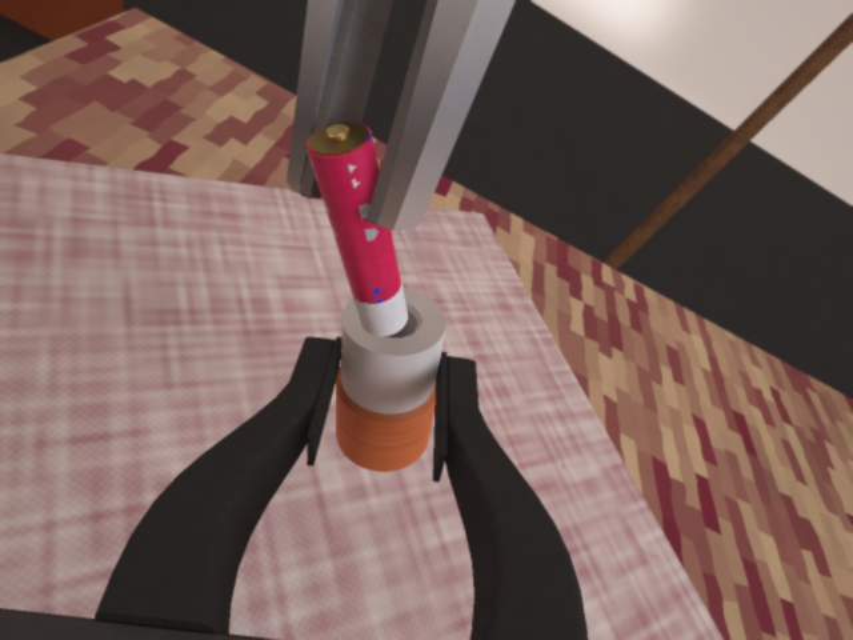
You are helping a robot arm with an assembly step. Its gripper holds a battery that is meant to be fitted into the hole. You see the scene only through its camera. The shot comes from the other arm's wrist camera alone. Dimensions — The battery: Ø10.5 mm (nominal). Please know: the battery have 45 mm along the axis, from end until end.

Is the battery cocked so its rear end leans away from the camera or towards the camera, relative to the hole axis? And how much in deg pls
8° towards
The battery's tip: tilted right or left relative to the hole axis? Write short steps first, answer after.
Tip at x=384, y=319
30 mm back along its center line: x=356, y=209
If it were straight, that would be at x=395, y=196
The difference has a component of 36.3 px left
At about 5.57 px/mm, that's 36.3 / 5.57 = 6.5 mm
Its rear end leans asin(6.5 / 30) = 13° that way, so its tip points right
Answer: Right
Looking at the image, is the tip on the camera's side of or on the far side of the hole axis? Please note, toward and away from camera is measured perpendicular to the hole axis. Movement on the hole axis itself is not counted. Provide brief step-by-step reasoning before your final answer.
Tip at x=384, y=319, hole at x=394, y=318
Gap along the axis ≈ 7.7 mm
Pushed straight in, it lands at x=382, y=344
Its miss has a component of 26.4 px towards the camera
Scale that way ≈ 2.84 px/mm
Offset = 26.4 / 2.84 = 9.3 mm
Answer: Camera's side
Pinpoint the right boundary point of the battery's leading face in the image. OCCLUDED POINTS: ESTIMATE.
x=407, y=318
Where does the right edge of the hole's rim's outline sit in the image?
x=418, y=320
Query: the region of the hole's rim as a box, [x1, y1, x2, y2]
[370, 303, 418, 334]
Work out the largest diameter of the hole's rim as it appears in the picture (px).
48
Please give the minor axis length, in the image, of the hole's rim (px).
31
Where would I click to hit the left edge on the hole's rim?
x=370, y=316
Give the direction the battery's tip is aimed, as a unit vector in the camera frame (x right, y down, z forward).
[0.11, 0.65, 0.75]
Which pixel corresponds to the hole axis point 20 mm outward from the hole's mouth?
x=401, y=250
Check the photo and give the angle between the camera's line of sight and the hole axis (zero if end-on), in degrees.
49
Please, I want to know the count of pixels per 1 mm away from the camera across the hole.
2.7
